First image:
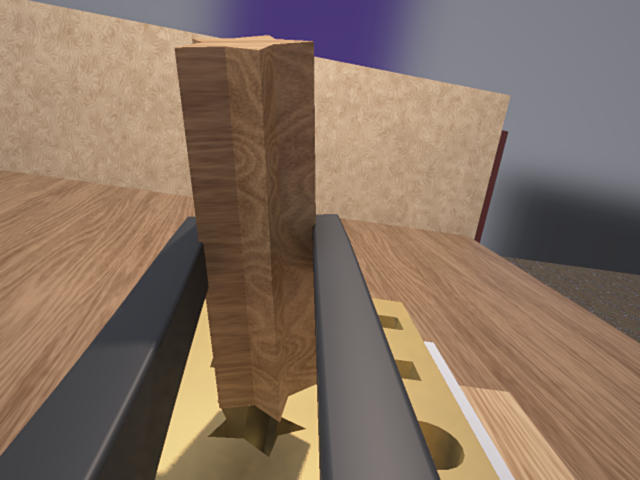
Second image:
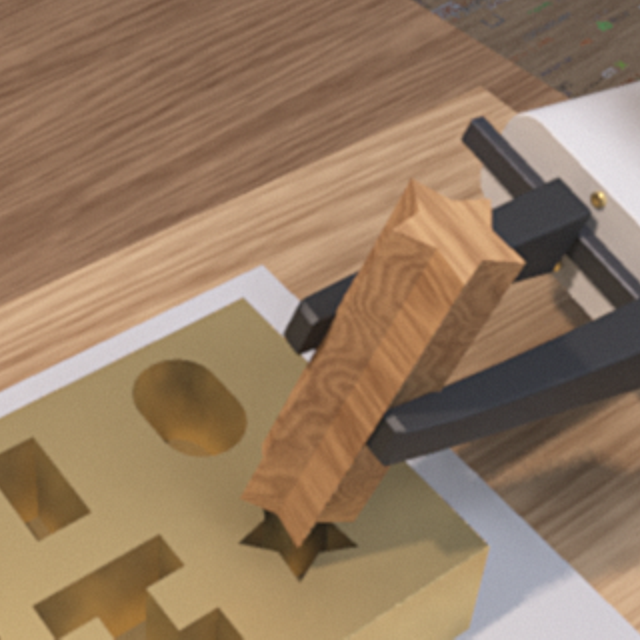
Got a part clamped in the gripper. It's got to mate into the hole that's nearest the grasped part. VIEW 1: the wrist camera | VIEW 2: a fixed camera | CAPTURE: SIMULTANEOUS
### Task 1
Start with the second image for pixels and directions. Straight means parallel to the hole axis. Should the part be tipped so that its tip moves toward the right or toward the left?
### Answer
Its tip should move toward the right.
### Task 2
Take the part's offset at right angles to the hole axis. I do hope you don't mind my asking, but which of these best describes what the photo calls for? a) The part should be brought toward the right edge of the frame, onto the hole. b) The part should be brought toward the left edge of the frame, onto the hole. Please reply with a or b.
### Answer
a
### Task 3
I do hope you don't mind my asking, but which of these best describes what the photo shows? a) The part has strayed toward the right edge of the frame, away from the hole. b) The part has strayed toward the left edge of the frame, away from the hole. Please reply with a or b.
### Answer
b
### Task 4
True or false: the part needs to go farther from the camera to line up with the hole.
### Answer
False
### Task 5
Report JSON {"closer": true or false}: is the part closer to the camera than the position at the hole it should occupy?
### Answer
{"closer": false}
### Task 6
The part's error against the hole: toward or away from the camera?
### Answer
Away
